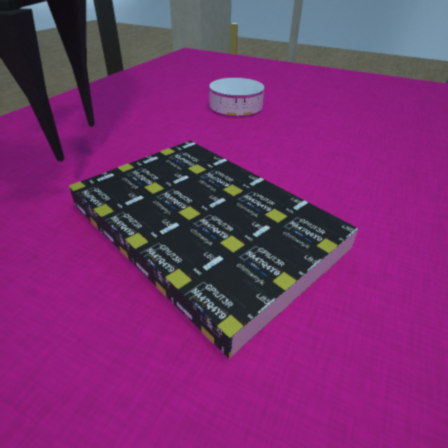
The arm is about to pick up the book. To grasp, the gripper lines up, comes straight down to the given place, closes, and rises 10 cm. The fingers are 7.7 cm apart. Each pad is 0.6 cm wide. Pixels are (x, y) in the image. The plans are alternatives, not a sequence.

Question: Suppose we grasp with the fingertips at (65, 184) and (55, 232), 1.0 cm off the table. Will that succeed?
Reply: No

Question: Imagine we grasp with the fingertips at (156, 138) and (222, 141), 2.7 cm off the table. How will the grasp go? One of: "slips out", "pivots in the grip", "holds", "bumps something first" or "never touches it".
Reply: never touches it
